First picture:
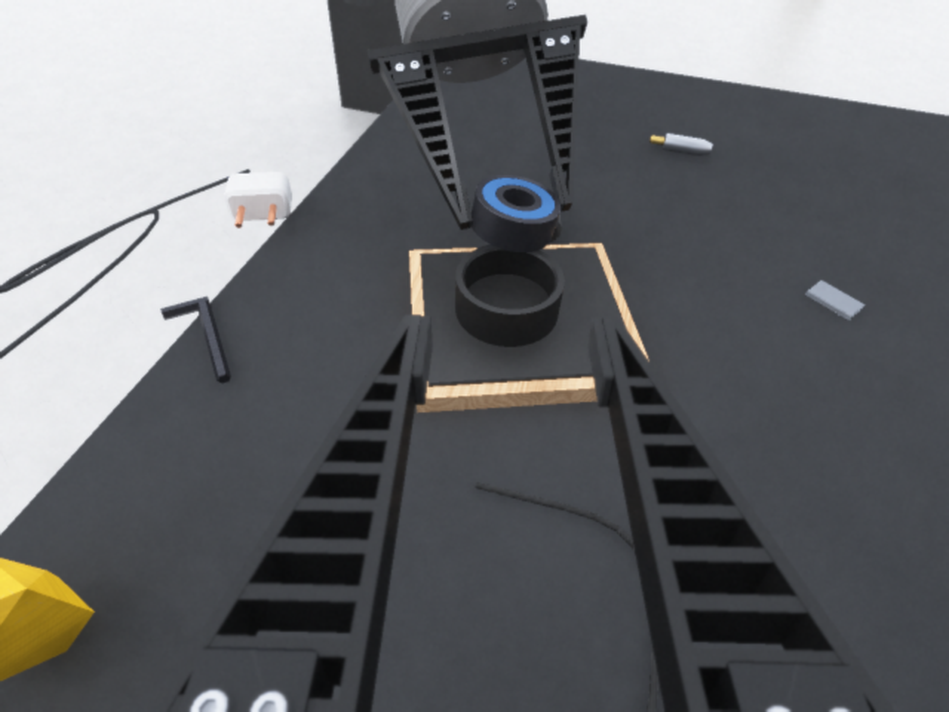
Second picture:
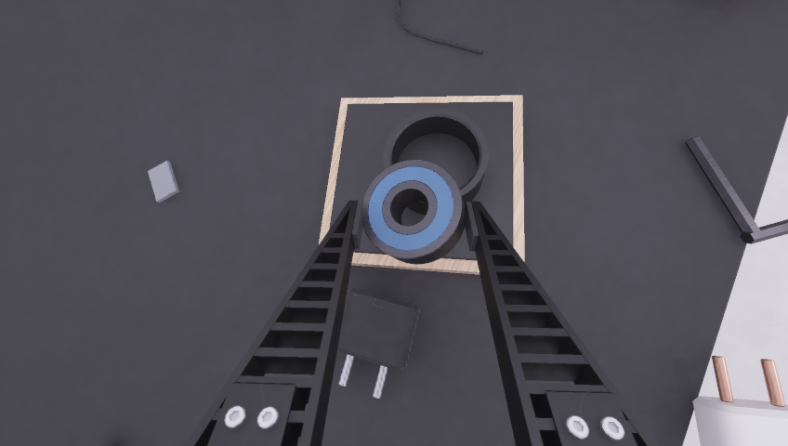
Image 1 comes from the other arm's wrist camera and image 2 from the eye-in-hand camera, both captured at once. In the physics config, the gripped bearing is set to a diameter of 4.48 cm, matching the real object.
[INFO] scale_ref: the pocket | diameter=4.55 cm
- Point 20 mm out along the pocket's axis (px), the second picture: (433, 133)
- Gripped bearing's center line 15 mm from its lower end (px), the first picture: (517, 202)
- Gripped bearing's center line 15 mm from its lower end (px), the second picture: (410, 208)
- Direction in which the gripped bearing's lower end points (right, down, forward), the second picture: [0.30, 0.25, 0.92]
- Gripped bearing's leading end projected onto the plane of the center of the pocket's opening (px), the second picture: (418, 220)
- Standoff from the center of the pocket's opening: 3.5 mm
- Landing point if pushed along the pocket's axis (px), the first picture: (510, 232)

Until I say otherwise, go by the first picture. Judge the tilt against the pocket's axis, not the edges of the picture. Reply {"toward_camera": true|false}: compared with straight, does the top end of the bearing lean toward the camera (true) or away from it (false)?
{"toward_camera": false}

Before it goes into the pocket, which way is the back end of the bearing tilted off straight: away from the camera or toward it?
The back end is tilted 3° away from the camera.
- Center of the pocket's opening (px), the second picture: (434, 153)
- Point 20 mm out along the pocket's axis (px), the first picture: (513, 243)

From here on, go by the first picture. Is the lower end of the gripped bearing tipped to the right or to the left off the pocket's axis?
Left

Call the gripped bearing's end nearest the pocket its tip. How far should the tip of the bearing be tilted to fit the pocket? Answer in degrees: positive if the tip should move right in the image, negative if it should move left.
+8°

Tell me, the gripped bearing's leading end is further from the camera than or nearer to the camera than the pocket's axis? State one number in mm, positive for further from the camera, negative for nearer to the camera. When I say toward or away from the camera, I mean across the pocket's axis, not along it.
36.4

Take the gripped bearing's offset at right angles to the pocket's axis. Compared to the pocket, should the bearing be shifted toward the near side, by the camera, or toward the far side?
Toward the near side, 36.4 mm.
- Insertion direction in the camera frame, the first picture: [-0.03, 0.67, 0.74]
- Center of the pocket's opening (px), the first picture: (510, 276)
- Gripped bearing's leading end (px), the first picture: (511, 226)
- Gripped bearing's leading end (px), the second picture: (418, 218)
